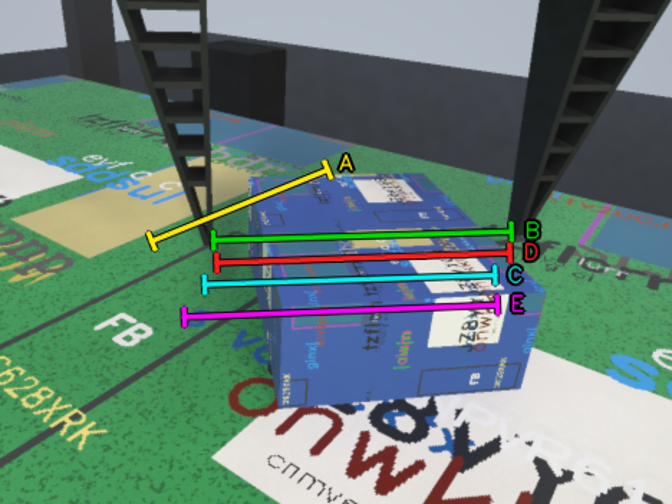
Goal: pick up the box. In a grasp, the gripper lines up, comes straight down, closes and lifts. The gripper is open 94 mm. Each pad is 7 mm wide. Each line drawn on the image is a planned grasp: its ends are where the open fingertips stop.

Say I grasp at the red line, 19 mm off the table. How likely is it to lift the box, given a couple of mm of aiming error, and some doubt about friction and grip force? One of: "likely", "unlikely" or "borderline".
likely
